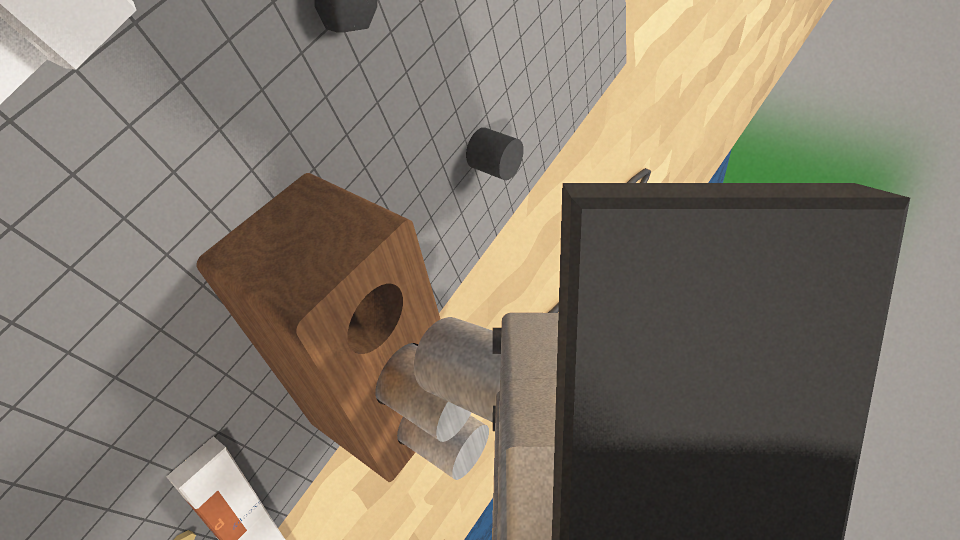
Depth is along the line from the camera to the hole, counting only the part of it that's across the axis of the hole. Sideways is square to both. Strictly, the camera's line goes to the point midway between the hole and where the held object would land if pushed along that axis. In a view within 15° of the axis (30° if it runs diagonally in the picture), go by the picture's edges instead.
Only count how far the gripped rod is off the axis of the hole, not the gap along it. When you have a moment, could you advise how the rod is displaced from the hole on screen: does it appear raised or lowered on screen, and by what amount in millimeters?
Raised, 0.8 mm
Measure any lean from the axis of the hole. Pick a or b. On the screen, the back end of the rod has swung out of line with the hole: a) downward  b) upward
b
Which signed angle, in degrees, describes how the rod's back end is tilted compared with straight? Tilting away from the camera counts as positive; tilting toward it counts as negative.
-15°
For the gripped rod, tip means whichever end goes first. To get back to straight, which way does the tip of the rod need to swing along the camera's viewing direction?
Toward the camera
